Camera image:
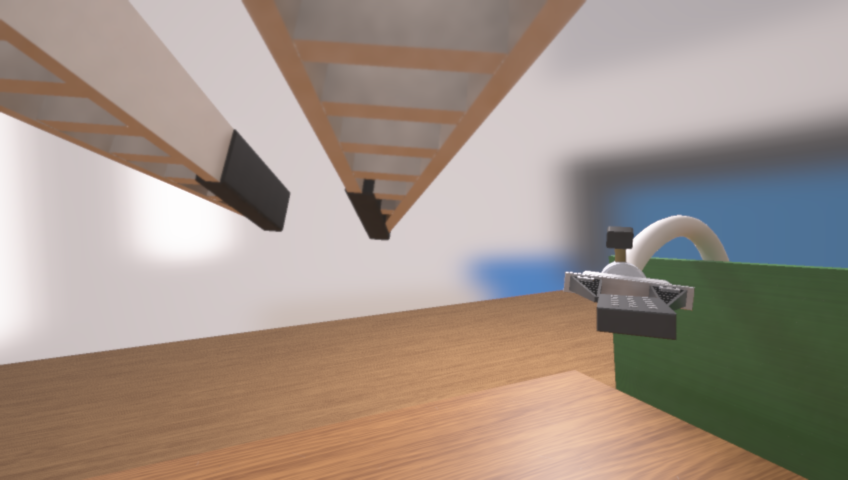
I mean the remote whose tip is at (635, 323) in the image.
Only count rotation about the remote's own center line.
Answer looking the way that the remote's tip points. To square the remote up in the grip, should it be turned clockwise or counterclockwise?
Counterclockwise
